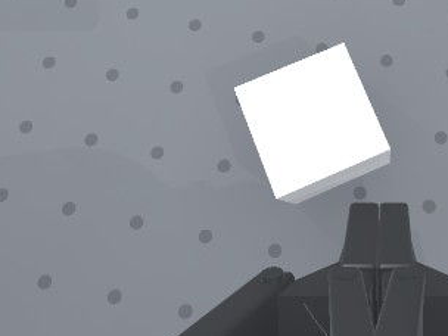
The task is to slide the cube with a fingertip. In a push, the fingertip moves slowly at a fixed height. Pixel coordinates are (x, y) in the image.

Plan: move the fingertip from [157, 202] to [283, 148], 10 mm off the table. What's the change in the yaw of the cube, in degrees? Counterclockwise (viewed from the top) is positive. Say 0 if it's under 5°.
0
